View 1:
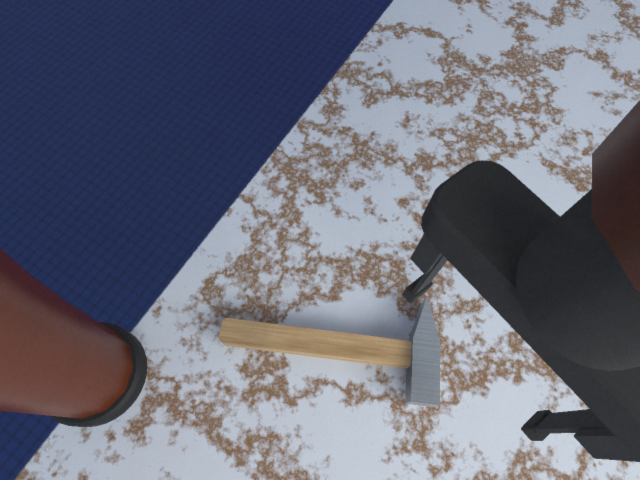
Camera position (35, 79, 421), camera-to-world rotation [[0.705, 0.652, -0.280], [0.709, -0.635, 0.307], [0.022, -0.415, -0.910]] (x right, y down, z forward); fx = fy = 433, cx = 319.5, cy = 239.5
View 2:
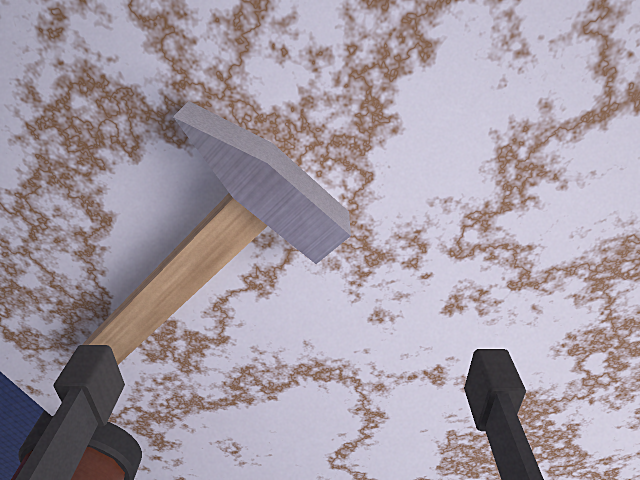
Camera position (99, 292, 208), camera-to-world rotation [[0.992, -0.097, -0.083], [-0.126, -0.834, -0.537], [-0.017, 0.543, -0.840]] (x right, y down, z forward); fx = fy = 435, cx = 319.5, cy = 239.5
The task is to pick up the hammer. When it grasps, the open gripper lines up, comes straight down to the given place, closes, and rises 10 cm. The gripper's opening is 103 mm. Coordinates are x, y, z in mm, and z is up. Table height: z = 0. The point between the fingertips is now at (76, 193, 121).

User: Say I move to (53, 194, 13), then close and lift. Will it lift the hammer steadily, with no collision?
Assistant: Yes.

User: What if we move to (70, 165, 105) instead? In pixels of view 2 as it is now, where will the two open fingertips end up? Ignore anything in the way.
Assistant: (148, 384) and (433, 387)

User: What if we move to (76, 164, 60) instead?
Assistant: (198, 302) and (427, 304)
